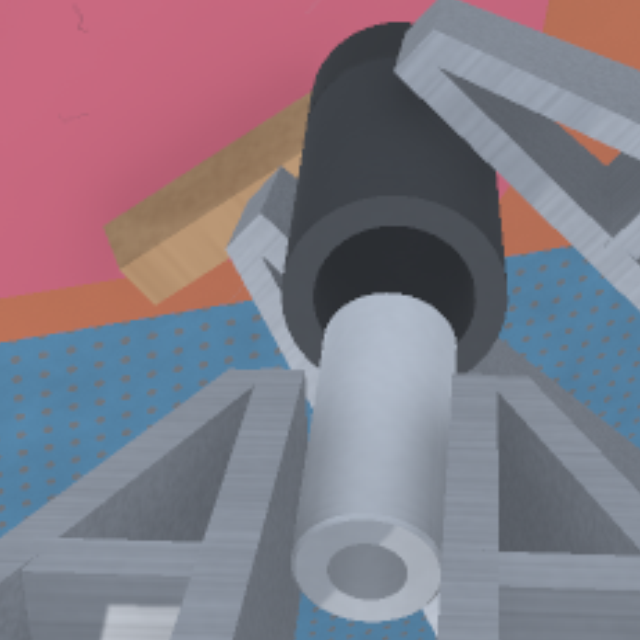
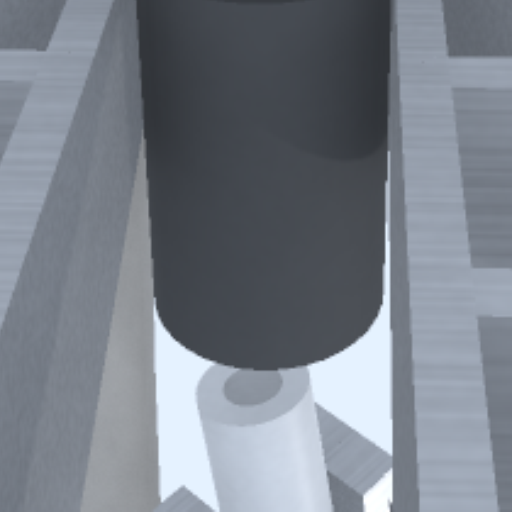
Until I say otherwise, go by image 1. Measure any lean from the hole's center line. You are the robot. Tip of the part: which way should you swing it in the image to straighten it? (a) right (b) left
b
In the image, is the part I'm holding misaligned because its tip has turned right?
Yes
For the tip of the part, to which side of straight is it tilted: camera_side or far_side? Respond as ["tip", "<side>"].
["tip", "camera_side"]
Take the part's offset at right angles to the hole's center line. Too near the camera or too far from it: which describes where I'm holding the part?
Too near the camera.
